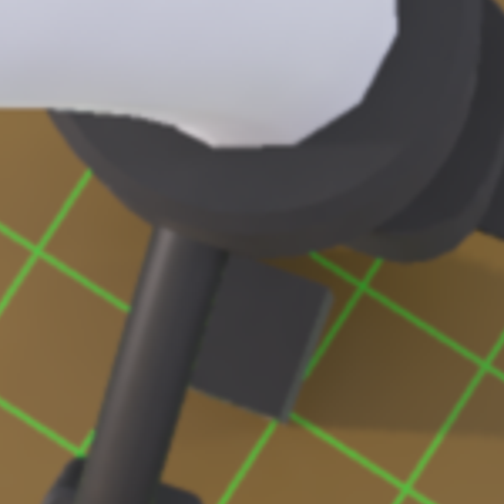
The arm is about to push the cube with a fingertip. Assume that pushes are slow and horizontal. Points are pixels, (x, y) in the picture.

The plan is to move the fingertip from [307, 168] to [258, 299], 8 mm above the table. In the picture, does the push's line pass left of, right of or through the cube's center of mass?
Through it

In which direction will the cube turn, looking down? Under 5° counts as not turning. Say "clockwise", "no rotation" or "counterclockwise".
no rotation
